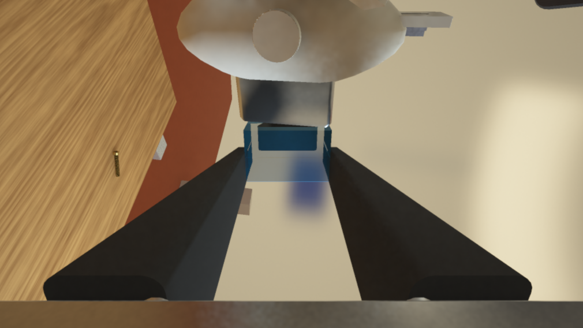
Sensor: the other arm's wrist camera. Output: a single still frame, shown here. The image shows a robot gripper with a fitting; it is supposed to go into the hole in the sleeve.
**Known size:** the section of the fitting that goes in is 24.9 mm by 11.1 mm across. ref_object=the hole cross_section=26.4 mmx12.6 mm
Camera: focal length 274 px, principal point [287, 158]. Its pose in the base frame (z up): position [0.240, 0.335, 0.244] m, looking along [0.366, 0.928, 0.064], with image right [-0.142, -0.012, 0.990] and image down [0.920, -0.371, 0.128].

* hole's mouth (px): [287, 123]
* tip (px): [287, 115]
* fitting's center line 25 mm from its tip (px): [286, 17]
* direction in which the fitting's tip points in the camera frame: [0.01, 0.83, 0.55]
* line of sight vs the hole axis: 75°
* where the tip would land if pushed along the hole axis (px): [287, 160]
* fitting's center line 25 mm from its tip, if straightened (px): [287, 16]

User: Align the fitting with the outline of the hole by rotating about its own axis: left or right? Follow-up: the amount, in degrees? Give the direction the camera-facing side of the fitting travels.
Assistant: right, 11°

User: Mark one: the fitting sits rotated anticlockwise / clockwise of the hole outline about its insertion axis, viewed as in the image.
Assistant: clockwise

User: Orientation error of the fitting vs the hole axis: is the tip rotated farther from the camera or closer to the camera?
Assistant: farther

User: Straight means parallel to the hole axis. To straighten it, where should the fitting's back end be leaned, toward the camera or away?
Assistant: It should be leaned away from the camera.

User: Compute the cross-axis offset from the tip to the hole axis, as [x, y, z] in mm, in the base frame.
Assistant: [-0.1, 44.7, 0.4]

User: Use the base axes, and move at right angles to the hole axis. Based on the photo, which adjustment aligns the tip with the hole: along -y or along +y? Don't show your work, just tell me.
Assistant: +y

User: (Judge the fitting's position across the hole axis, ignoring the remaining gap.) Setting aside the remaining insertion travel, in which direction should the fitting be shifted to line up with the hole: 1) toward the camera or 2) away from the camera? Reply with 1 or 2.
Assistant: 2

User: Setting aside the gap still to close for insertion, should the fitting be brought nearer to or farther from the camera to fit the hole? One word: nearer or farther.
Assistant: farther
